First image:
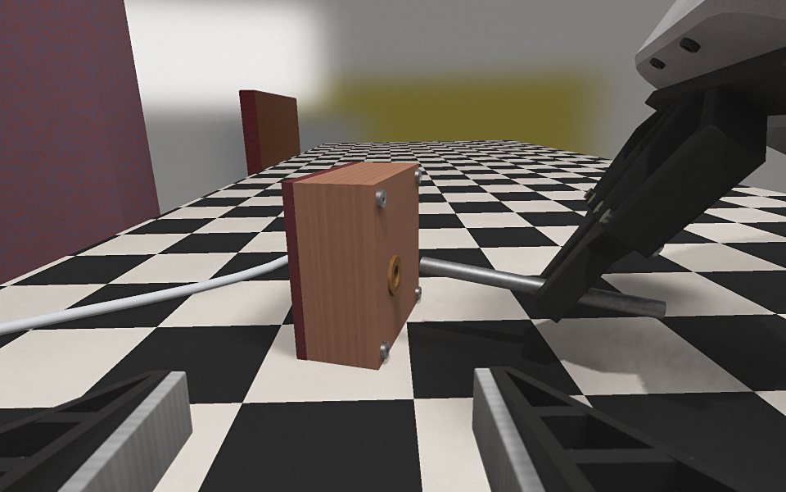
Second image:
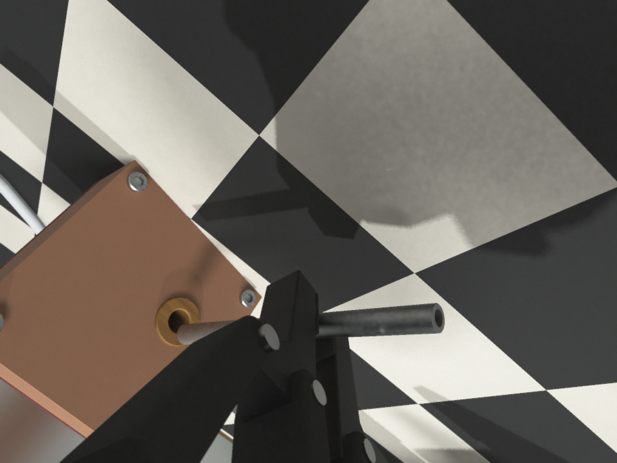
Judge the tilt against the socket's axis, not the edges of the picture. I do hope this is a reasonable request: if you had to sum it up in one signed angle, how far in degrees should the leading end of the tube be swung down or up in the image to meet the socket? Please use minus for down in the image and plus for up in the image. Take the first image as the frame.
-6.4°
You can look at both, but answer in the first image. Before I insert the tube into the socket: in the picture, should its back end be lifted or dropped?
Lifted
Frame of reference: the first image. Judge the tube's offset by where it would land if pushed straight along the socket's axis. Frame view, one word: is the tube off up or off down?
up
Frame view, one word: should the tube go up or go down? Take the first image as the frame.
down
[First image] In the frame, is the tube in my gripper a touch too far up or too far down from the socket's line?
up
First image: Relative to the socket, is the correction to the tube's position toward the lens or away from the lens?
Away from the lens
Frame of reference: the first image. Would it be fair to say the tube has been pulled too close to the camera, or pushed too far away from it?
pulled
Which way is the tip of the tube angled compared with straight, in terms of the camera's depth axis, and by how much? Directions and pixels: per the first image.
Away from the camera, 1.9°
